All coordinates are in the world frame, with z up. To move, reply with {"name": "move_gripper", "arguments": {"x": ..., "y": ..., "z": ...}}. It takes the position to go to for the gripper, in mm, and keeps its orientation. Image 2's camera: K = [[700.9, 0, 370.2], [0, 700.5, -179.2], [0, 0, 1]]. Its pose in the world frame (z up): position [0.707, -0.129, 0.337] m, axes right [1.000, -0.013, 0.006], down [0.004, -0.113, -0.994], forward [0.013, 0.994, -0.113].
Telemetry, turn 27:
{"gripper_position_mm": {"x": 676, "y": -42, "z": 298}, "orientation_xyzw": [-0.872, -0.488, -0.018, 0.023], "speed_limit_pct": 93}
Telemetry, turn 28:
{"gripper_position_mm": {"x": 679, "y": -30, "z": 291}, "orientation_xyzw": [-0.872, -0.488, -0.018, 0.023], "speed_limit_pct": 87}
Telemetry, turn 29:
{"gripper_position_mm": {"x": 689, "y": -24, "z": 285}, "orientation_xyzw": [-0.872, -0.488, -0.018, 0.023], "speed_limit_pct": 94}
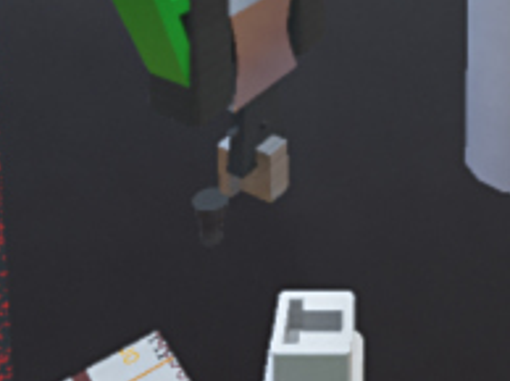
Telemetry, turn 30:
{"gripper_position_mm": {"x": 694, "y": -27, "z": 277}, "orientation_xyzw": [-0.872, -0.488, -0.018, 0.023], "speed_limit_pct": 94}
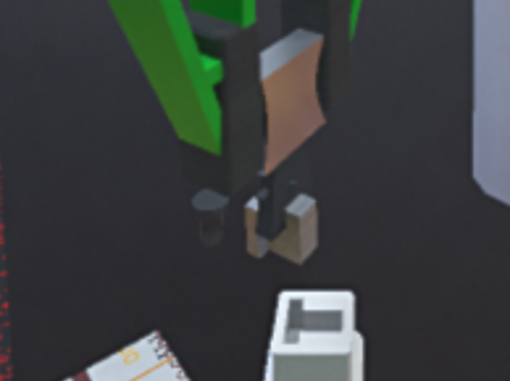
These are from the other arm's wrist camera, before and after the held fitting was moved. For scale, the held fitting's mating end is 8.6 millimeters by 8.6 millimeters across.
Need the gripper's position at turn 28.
{"x": 679, "y": -30, "z": 291}
